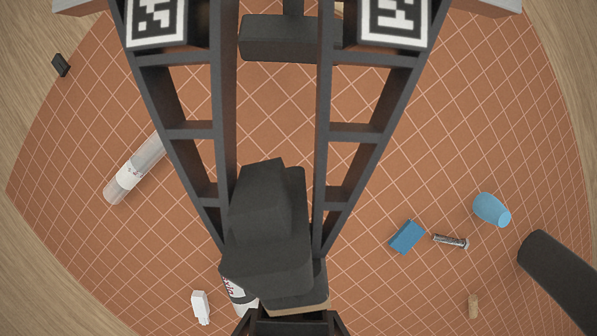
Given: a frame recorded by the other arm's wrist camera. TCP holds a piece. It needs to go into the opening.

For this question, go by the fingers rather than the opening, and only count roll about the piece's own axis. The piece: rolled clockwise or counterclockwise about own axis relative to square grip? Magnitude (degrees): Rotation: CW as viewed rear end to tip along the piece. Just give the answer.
2° counterclockwise

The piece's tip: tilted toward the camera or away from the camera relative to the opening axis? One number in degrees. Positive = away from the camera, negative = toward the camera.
13

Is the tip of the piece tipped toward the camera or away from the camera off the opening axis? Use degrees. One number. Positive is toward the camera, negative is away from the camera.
-13

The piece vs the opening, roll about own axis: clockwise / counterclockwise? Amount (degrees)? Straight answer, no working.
0°

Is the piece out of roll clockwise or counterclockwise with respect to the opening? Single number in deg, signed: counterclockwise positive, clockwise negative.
0

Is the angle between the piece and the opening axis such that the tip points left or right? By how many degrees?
15° right

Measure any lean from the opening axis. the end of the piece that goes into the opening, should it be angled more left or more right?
left

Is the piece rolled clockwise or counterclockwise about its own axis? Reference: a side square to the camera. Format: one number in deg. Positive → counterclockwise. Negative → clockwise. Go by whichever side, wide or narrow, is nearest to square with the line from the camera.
-17

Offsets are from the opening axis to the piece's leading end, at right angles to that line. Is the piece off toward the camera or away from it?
toward

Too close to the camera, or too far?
Too close.
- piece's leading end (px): (300, 289)
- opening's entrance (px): (292, 299)
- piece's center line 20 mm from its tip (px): (284, 253)
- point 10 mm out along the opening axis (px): (293, 279)
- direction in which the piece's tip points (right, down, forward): [0.25, 0.84, 0.49]
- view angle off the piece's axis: 38°
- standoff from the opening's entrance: 6.7 mm
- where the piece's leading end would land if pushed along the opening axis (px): (299, 302)
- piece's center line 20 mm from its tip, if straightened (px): (302, 243)
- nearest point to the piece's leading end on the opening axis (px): (292, 285)
